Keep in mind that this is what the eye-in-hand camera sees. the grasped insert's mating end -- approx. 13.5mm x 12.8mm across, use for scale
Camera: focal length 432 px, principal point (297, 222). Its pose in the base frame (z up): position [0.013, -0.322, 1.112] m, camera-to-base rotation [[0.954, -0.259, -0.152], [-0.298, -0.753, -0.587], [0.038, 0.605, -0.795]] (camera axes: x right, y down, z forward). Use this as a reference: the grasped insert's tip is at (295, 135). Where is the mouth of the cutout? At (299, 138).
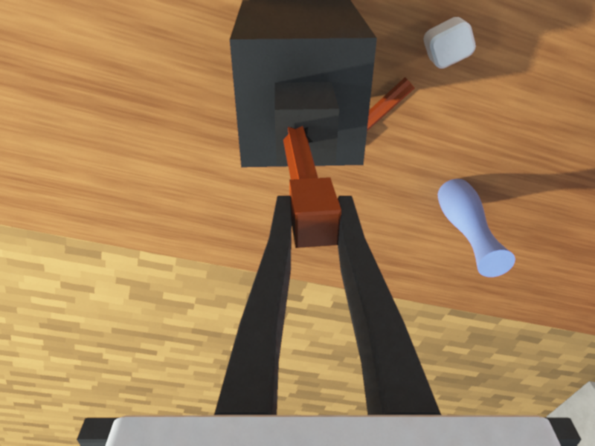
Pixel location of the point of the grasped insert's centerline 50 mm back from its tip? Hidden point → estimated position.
(306, 182)

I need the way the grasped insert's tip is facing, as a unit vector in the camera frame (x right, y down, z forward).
[-0.11, -0.60, 0.79]

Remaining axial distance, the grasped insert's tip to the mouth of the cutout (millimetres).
2 mm

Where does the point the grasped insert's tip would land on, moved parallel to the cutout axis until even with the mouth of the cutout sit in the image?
(295, 133)

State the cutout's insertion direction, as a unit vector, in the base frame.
[0.00, 0.00, -1.00]

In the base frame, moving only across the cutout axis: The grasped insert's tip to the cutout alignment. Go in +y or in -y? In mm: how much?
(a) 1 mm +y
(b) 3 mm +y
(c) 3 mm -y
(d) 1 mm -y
c

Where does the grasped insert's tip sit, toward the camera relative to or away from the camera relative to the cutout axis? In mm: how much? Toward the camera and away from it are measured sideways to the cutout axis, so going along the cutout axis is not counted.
toward, 3 mm

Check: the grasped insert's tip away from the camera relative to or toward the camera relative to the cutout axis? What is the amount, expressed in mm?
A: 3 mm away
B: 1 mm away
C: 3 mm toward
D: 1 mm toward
C

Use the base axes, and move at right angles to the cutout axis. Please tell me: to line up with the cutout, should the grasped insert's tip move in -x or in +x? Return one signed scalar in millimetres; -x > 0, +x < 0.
-1

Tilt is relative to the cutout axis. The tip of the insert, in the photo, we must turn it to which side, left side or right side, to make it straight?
right

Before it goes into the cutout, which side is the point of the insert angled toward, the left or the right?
It's angled toward the left.
